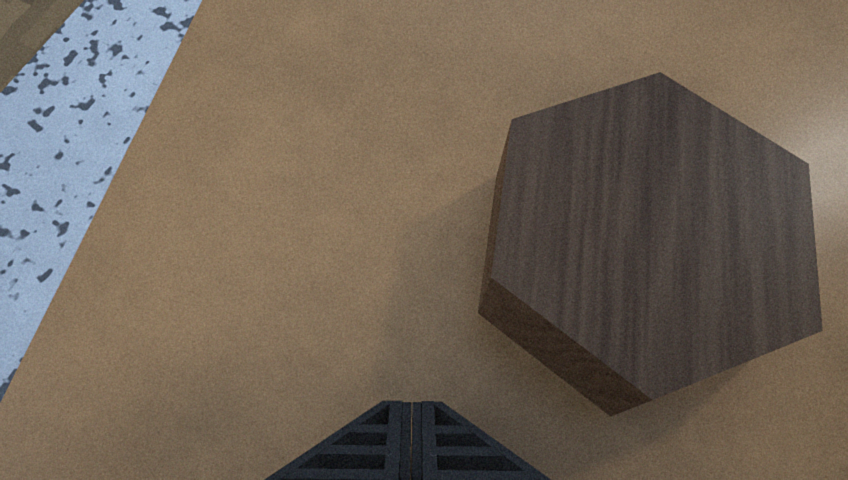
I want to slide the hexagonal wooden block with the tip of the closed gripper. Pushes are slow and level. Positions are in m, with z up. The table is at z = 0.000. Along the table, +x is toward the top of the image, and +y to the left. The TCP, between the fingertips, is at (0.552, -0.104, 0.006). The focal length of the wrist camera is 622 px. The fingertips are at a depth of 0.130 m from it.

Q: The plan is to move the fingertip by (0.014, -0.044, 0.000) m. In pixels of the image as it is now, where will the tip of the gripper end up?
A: (611, 368)

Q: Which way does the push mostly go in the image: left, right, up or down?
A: right

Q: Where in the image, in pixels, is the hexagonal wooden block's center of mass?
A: (635, 241)

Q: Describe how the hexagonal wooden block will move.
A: It slides, and turns counterclockwise by about 20° (seen from above).
